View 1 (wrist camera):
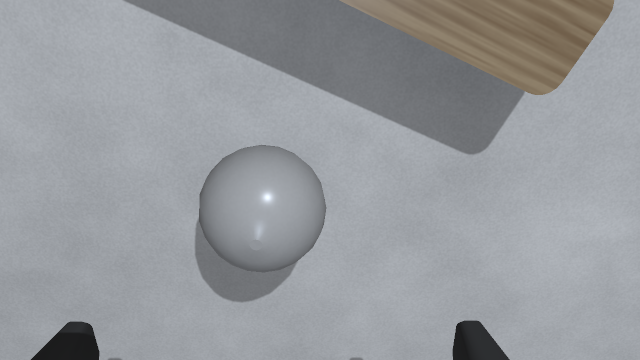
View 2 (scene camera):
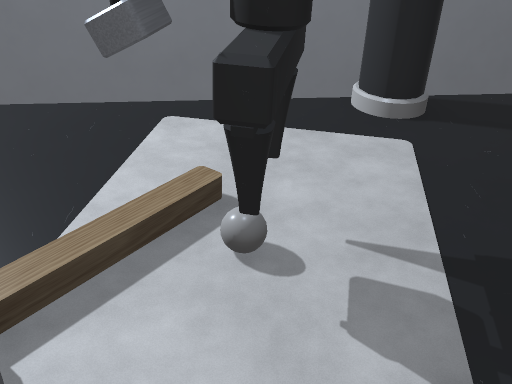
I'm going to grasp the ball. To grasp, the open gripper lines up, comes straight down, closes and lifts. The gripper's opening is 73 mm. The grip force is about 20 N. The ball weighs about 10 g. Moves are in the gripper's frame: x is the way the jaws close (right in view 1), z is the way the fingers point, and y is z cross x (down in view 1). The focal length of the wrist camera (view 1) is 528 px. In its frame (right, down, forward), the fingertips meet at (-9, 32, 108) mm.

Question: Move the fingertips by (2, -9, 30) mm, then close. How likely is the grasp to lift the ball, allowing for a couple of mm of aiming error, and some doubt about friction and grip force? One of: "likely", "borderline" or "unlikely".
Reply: borderline

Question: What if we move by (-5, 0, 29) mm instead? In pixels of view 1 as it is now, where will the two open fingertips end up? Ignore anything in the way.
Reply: (117, 254) and (407, 253)

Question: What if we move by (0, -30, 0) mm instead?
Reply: (60, 212) and (474, 211)

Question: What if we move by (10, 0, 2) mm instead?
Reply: (146, 333) and (499, 332)
